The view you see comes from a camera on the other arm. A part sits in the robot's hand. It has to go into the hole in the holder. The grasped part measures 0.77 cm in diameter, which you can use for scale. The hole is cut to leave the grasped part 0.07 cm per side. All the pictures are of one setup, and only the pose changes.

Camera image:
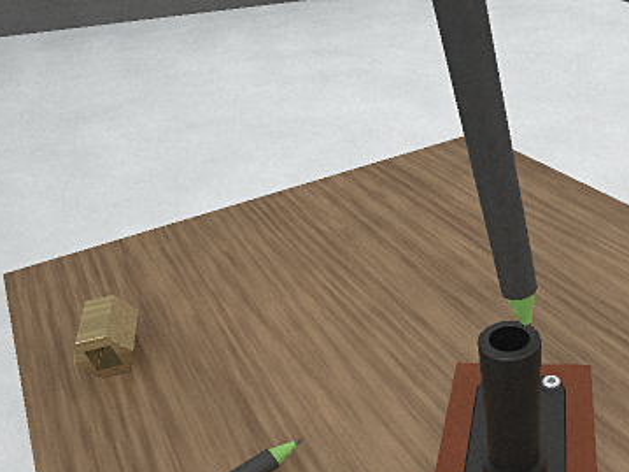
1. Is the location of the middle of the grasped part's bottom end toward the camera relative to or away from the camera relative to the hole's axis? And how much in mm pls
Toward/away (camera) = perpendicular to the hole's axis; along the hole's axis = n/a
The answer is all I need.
away, 2 mm
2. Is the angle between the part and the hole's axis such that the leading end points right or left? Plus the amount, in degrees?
right, 9°
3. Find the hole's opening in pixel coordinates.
x=509, y=338
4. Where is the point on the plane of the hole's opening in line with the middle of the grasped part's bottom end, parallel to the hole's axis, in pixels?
x=528, y=332
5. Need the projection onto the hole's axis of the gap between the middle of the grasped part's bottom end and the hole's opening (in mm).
0 mm

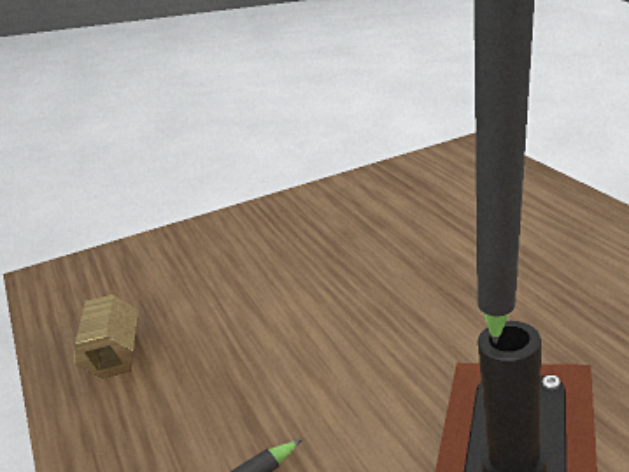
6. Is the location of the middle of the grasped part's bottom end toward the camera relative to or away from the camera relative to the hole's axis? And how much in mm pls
toward, 2 mm
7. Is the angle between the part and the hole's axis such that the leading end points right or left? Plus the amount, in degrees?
left, 4°
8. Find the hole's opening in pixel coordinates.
x=509, y=338
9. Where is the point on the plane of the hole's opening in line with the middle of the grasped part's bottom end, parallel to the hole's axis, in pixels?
x=495, y=346
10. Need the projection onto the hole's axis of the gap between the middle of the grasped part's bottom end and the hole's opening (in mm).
1 mm

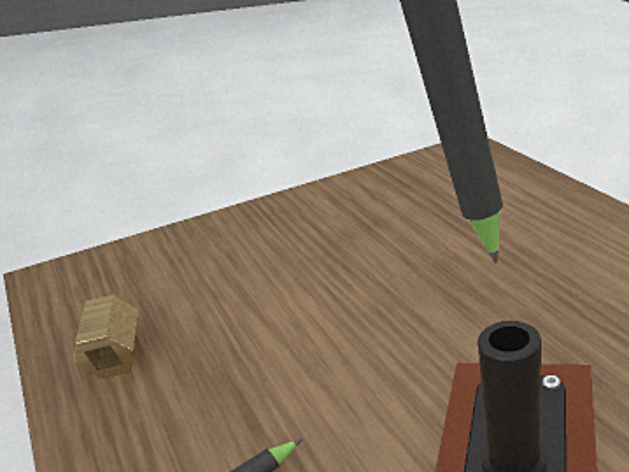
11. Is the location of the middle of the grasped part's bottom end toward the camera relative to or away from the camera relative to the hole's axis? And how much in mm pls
toward, 1 mm
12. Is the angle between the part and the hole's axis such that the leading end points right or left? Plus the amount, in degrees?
right, 10°
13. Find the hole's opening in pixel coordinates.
x=509, y=338
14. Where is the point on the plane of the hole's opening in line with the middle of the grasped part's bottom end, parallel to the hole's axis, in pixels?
x=500, y=341
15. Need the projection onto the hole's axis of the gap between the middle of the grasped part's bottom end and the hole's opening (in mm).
20 mm

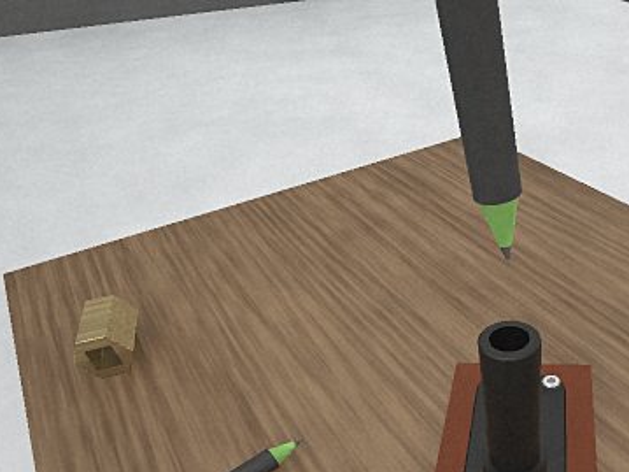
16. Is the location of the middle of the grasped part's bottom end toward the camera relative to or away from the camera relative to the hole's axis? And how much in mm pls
toward, 13 mm
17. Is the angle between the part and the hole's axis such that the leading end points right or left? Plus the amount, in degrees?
right, 6°
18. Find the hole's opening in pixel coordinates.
x=509, y=338
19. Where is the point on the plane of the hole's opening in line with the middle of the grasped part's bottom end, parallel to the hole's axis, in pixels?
x=512, y=379
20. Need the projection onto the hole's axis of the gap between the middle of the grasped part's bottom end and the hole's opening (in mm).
27 mm

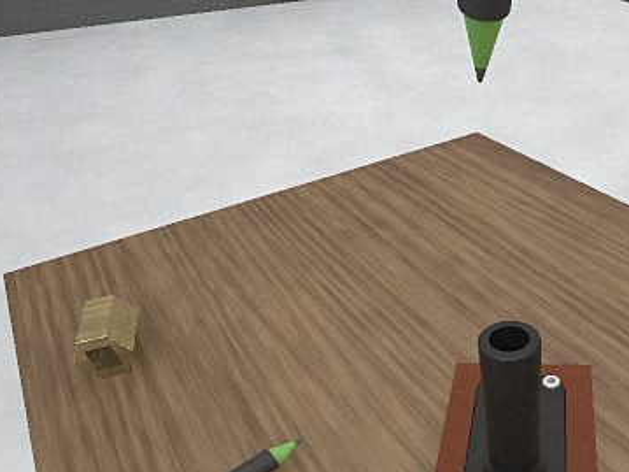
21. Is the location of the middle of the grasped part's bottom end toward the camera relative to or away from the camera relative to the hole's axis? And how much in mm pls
away, 4 mm
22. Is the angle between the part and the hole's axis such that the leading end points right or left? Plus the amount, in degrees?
left, 7°
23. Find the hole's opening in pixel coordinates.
x=509, y=338
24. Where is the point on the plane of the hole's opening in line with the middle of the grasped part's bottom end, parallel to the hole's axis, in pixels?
x=496, y=329
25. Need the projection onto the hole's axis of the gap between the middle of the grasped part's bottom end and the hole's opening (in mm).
50 mm

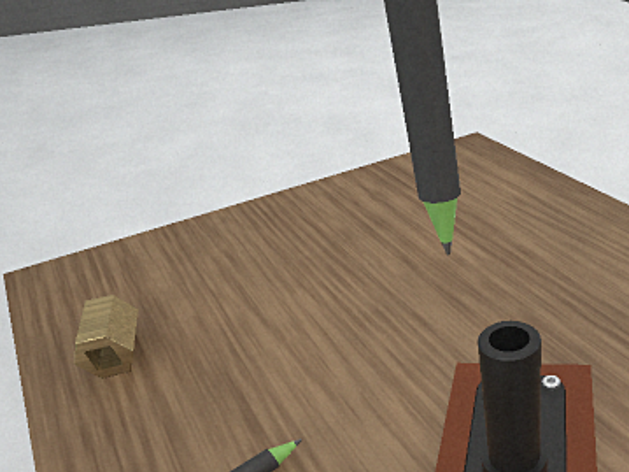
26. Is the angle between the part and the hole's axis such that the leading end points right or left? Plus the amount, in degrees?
right, 2°
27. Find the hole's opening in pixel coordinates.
x=509, y=338
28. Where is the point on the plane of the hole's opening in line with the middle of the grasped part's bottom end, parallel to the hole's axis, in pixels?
x=459, y=342
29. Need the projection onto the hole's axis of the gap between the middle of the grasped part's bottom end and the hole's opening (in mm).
22 mm
